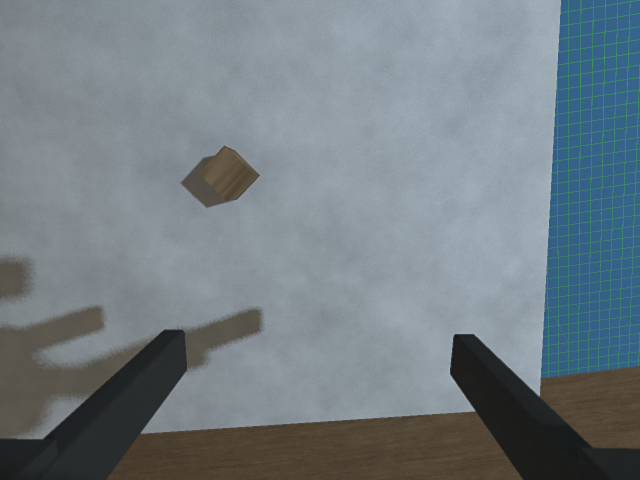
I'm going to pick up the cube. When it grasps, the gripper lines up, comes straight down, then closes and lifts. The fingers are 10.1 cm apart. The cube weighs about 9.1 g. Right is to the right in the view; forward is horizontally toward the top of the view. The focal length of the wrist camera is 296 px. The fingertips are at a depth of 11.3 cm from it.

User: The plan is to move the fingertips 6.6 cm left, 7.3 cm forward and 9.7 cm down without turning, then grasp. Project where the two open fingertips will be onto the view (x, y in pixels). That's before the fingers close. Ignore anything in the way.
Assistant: [143, 170] and [296, 172]

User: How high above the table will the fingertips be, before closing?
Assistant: 2.0 cm

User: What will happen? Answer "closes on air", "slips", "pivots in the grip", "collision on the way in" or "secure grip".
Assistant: secure grip
